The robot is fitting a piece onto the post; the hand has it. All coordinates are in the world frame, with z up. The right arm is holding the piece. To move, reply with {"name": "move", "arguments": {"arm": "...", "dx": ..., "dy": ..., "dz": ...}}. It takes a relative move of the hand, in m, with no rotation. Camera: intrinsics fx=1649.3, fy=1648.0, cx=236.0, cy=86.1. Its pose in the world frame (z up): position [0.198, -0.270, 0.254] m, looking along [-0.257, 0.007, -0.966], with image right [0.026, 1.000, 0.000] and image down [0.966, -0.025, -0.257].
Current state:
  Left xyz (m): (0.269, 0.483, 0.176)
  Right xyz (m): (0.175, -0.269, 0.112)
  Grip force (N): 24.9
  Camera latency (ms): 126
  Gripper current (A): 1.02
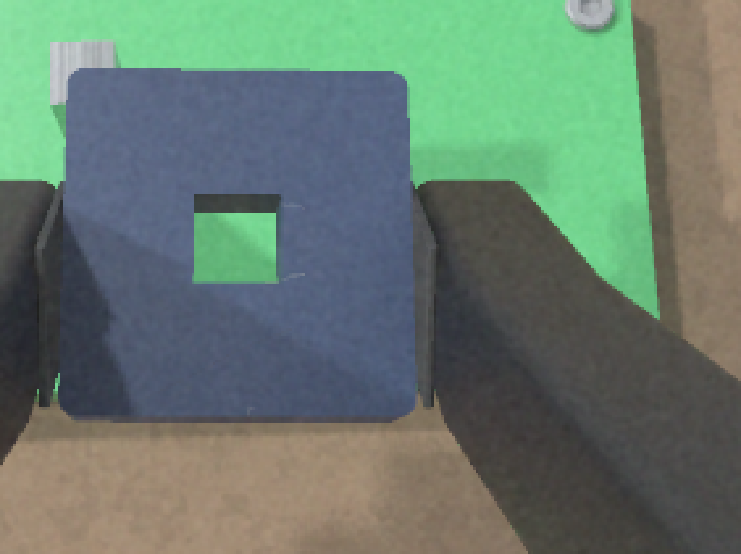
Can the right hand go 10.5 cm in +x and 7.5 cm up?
{"name": "move", "arguments": {"arm": "right", "dx": 0.105, "dy": 0.000, "dz": 0.075}}
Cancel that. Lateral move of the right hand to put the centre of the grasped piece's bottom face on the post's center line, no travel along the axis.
{"name": "move", "arguments": {"arm": "right", "dx": -0.019, "dy": -0.014, "dz": 0.000}}
